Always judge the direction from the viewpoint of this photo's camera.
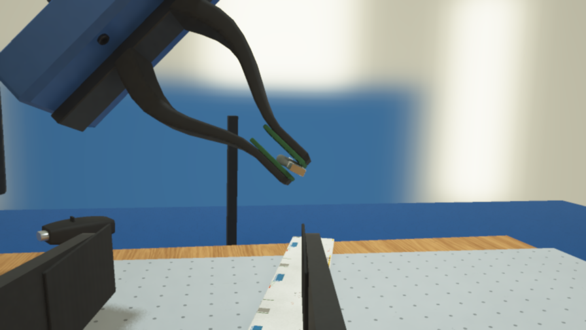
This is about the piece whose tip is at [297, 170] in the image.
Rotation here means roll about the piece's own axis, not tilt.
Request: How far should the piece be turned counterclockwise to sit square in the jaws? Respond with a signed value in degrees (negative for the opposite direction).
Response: -17.9
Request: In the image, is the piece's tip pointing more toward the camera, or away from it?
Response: Toward
